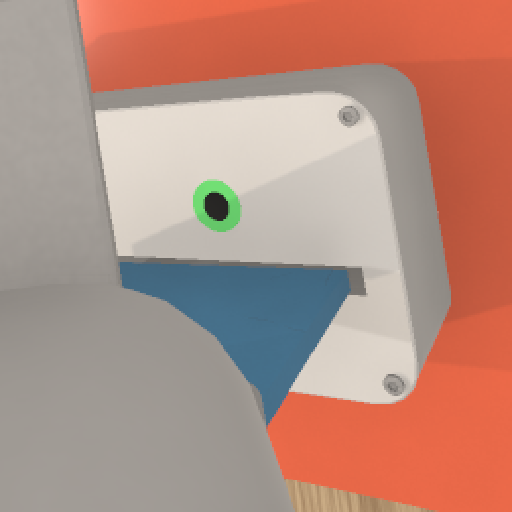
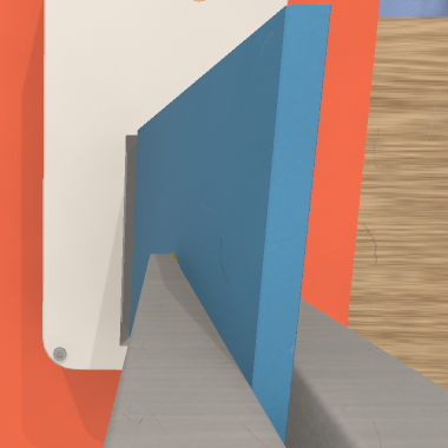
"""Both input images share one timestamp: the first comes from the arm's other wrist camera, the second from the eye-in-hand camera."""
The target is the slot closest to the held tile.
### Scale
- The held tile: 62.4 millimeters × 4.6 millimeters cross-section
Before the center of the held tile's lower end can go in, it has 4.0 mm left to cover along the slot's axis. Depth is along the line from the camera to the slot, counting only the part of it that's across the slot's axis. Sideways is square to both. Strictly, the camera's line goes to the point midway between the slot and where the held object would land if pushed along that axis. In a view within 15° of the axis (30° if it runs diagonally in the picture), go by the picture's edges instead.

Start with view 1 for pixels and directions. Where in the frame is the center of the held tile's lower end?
(214, 274)
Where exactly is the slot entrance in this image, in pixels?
(228, 273)
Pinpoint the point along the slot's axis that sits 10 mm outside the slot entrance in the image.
(209, 291)
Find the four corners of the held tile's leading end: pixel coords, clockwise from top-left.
(101, 260), (346, 269), (350, 290), (105, 278)
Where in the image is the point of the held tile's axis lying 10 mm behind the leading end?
(195, 292)
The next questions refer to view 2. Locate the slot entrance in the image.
(133, 243)
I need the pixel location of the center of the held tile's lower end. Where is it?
(141, 240)
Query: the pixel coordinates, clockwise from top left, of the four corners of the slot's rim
(125, 134), (147, 134), (140, 346), (119, 346)
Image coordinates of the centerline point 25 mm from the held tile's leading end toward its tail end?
(161, 248)
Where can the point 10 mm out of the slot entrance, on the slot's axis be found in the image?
(140, 245)
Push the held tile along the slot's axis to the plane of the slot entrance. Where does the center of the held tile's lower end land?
(138, 239)
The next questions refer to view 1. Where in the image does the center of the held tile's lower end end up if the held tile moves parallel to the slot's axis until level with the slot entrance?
(222, 267)
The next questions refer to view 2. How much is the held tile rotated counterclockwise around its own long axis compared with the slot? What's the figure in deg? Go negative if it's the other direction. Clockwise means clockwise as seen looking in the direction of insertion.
0
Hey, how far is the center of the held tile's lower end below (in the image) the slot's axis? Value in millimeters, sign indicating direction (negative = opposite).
-1.3
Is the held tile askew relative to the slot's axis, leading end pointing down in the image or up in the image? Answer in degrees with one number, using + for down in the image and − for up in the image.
-2
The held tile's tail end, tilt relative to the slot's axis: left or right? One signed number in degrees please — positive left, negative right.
1
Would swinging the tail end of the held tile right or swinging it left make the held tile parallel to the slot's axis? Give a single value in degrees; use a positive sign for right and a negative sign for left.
1
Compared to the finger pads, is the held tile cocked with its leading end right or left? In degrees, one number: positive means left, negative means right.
-3
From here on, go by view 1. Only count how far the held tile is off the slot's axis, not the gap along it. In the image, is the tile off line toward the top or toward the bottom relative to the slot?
Toward the top
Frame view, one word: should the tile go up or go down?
down
